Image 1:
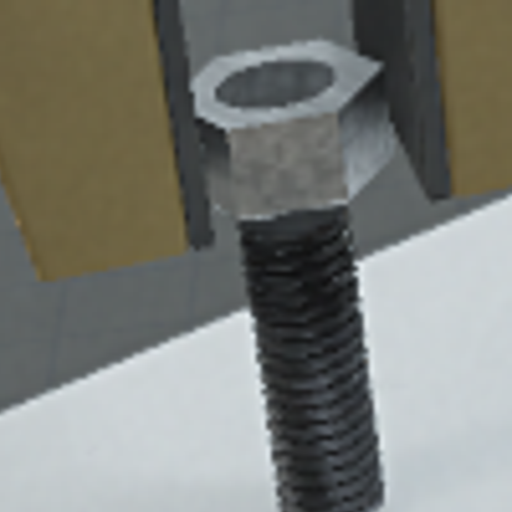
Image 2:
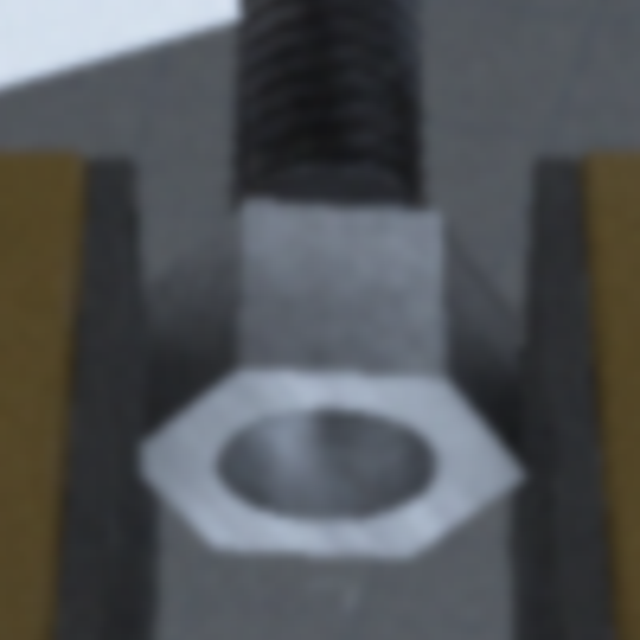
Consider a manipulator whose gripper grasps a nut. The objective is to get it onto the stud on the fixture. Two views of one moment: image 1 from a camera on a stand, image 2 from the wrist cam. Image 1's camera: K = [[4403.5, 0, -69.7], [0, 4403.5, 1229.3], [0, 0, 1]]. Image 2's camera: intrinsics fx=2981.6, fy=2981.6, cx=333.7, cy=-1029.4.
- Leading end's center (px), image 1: (288, 177)
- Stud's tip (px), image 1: (292, 211)
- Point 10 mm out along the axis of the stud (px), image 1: (267, 26)
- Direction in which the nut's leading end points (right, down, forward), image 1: [0.17, 0.79, 0.58]
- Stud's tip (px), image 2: (328, 230)
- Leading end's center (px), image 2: (327, 293)
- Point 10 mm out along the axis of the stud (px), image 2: (327, 574)
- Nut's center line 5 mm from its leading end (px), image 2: (327, 463)
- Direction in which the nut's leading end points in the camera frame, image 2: [0.00, -0.59, 0.81]
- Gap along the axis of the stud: 1.9 mm
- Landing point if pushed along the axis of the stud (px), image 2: (328, 232)
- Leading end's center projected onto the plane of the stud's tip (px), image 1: (292, 212)

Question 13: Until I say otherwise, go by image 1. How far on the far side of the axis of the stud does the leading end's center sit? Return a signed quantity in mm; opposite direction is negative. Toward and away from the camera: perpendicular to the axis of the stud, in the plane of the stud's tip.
-0.1
